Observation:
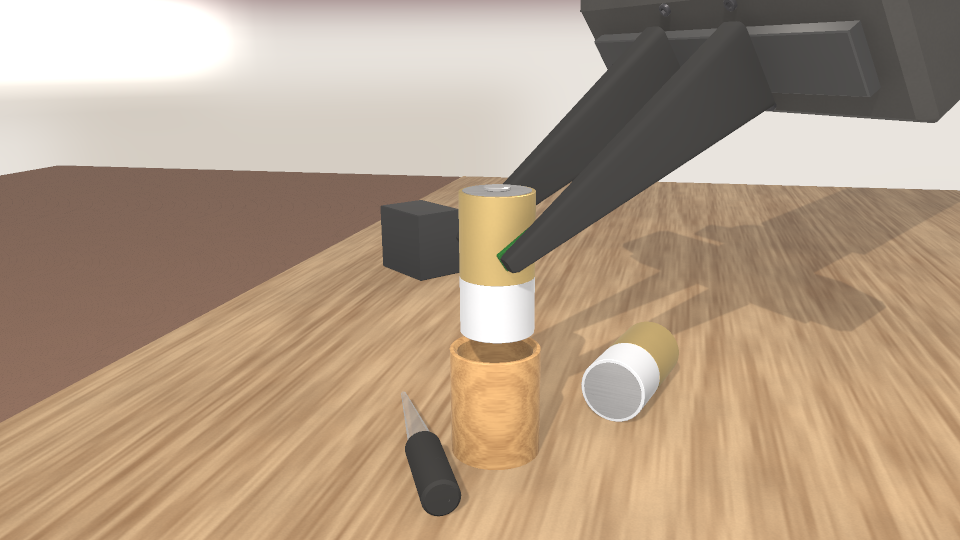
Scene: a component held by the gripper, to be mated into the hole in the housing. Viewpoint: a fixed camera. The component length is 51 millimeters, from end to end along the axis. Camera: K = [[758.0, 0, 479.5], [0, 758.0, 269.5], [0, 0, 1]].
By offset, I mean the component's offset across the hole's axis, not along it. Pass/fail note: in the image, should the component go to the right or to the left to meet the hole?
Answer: To the left
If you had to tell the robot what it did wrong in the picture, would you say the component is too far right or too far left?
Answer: I'd say it's too far right.
